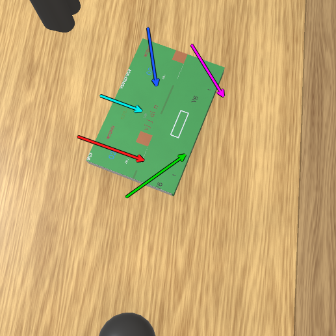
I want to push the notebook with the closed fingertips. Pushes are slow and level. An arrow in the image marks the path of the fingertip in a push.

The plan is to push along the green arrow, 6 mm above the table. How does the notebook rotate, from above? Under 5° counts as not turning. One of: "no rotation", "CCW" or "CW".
CCW
